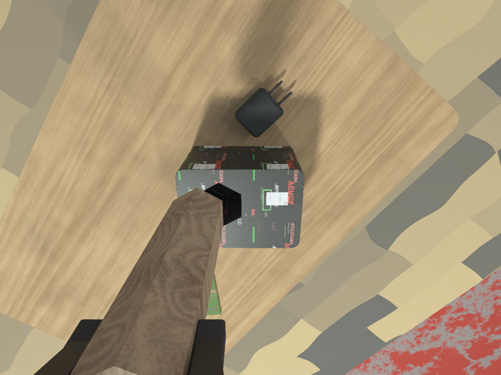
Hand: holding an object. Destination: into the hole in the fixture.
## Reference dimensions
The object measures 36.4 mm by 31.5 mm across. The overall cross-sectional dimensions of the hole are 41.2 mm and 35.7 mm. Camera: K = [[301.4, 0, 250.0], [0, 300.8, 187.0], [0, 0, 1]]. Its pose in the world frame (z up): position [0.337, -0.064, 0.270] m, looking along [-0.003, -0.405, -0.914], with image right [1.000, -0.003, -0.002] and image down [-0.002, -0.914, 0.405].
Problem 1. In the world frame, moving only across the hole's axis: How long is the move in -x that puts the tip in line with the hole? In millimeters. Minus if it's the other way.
-8.7
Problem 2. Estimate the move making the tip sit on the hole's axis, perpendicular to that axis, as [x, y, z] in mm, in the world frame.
[8.7, -17.6, 0.0]
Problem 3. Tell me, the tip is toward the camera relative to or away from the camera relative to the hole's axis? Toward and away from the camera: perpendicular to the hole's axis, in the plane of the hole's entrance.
Toward
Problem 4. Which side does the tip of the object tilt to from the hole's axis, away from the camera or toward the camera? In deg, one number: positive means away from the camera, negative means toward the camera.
+2
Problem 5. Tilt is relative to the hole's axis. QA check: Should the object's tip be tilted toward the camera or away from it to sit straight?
The tip should be tilted 2° toward the camera.
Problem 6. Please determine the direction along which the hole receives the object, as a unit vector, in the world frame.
[0.00, 0.00, -1.00]
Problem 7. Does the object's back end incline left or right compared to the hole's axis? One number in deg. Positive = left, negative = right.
+1
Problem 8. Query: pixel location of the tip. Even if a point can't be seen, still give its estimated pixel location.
[198, 213]
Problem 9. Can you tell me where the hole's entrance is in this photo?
[219, 205]
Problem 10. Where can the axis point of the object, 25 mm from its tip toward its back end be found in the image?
[191, 232]
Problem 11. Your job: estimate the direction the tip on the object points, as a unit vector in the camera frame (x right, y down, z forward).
[0.01, -0.37, 0.93]
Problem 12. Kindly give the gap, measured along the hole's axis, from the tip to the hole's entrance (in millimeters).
44.5 mm
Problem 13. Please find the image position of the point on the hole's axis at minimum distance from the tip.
[213, 235]
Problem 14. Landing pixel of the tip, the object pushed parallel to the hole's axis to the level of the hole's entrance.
[207, 186]
